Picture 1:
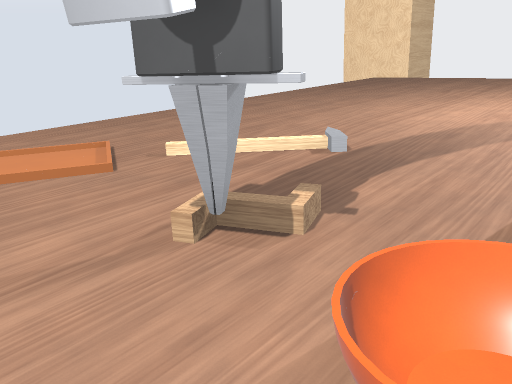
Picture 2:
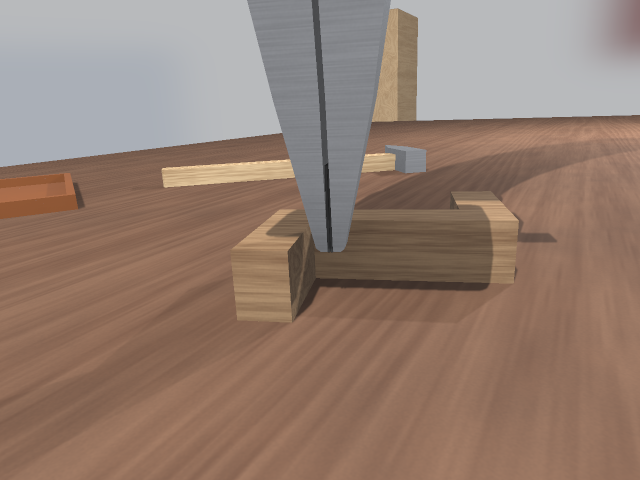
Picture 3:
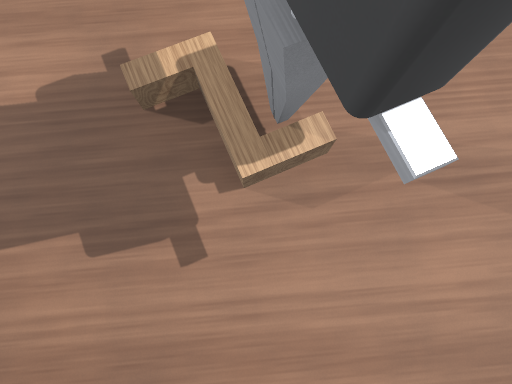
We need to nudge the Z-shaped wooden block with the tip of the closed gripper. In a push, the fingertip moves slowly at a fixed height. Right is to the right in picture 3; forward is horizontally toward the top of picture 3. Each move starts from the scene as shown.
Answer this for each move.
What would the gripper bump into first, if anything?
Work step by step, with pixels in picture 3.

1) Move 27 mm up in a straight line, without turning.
Path of the gripper's tip: [279, 115] to [283, 90]
Height above the table: 17 mm to 44 mm
Nothing is in the way.
Answer: Nothing

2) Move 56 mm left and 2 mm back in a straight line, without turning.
Path of the gripper's tip: [279, 115] to [179, 118]
Height above the table: 17 mm to 17 mm
After 15 mm, a finger hits the Z-shaped wooden block at [248, 114].
Answer: The Z-shaped wooden block
